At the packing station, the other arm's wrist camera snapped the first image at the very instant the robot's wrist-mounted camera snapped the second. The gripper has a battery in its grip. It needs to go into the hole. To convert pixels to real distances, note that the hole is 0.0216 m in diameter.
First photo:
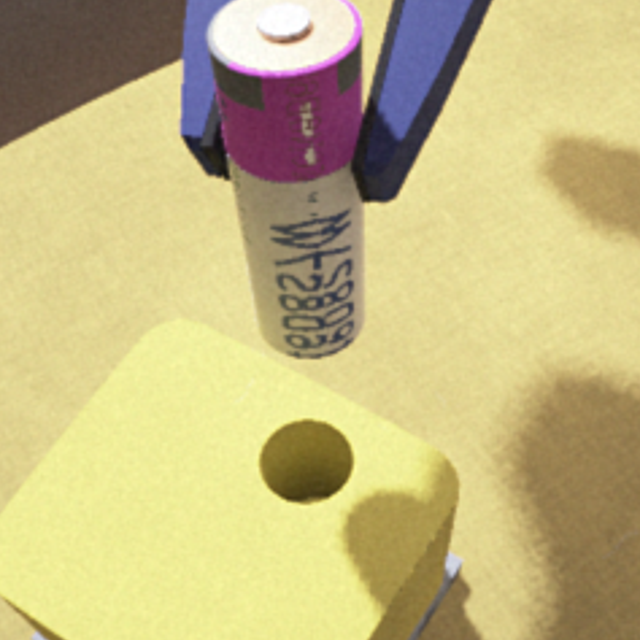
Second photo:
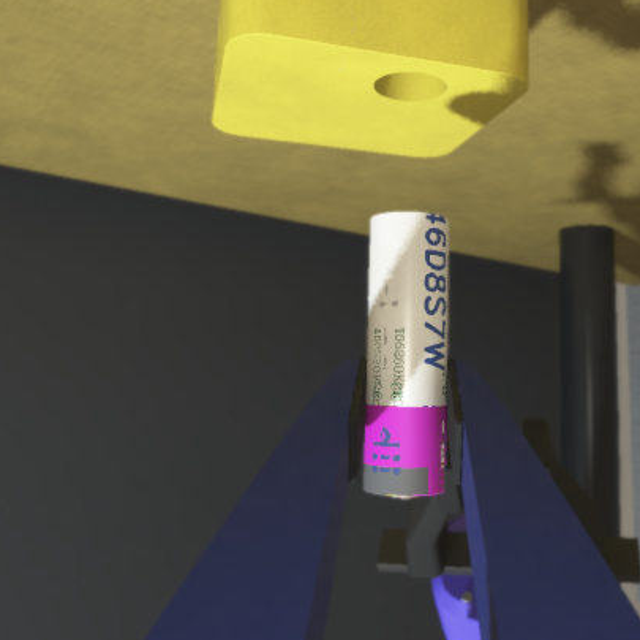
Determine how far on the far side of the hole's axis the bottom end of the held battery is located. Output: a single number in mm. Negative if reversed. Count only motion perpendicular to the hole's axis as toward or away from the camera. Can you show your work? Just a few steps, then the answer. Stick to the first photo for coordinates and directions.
The first photo: tip at (310, 315), hole at (306, 460)
The second photo: tip at (409, 219), hole at (410, 87)
Let g be the gap along the axis, d the offset away from the first photo's camera, and s the offset to the right in the first photo
s ≈ 4.2 mm
In the first photo it looks 27.7 mm out along the axis: 0.46 g + 0.89 d - 0.02 s = 27.7
In the second photo it looks 34.5 mm out along the axis: 0.92 g - 0.36 d - 0.14 s = 34.5
Solving: g = 41.9 mm, d = 9.6 mm
So: 9.6
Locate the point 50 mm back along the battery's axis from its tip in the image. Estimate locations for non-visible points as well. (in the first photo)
(293, 127)
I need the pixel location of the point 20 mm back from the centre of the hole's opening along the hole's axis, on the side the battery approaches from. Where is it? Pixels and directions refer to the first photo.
(300, 417)
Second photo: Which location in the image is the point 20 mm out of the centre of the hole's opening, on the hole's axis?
(409, 152)
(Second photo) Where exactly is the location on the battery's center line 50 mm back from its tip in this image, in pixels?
(406, 409)
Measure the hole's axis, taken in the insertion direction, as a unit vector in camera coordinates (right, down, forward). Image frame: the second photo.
[0.02, -0.99, 0.17]
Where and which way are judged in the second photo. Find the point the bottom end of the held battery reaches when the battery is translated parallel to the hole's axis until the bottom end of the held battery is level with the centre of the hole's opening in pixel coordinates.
(412, 72)
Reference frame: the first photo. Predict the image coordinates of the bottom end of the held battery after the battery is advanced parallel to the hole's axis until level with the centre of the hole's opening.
(320, 421)
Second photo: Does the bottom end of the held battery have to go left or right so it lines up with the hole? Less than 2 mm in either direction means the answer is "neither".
neither
